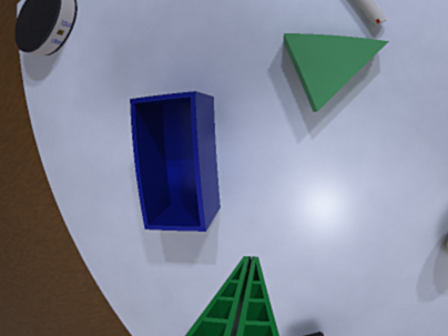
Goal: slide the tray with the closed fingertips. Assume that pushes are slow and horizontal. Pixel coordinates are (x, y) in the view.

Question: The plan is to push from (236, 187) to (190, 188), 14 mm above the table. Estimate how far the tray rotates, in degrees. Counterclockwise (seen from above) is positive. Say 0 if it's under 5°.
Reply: -27
